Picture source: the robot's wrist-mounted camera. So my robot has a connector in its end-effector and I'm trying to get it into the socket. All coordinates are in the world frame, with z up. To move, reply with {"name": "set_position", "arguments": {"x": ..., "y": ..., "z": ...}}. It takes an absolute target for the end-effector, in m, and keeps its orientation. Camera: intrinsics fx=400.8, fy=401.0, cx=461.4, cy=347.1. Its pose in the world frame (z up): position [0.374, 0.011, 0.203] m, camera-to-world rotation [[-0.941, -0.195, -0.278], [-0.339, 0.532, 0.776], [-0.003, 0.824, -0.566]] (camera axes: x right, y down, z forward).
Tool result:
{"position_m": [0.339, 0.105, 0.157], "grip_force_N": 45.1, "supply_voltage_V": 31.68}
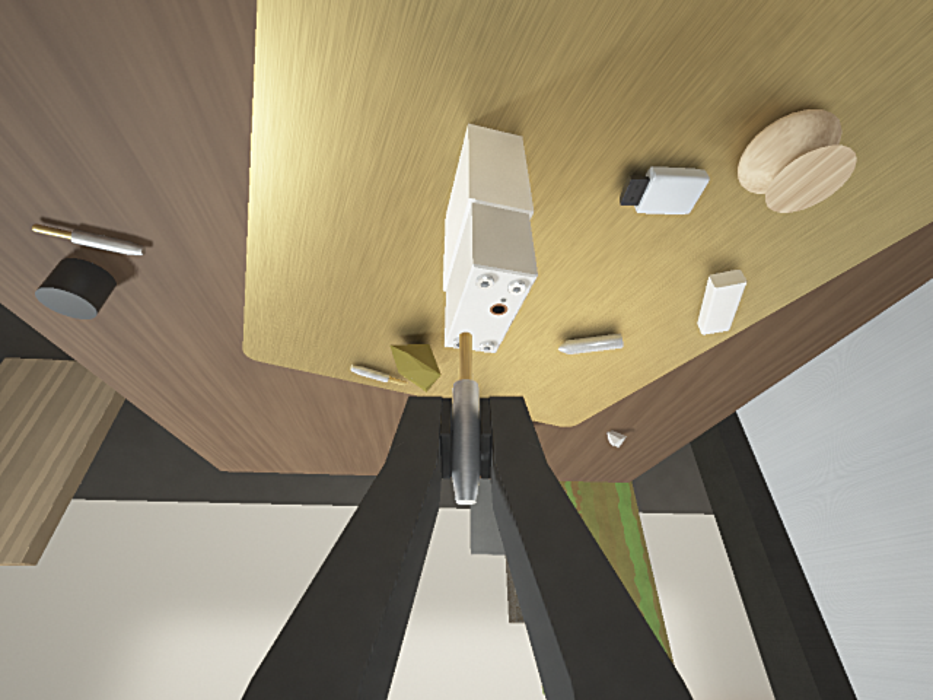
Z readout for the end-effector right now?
0.157

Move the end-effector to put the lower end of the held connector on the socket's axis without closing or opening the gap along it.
{"name": "set_position", "arguments": {"x": 0.325, "y": 0.110, "z": 0.157}}

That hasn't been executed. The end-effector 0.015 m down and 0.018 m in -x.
{"name": "set_position", "arguments": {"x": 0.321, "y": 0.105, "z": 0.142}}
